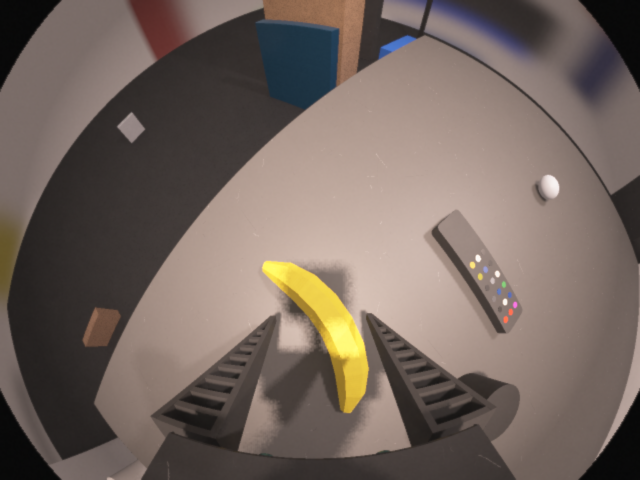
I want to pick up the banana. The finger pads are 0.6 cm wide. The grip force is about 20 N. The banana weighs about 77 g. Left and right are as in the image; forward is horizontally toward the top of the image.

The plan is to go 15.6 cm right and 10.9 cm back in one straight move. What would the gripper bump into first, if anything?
The plastic cylinder
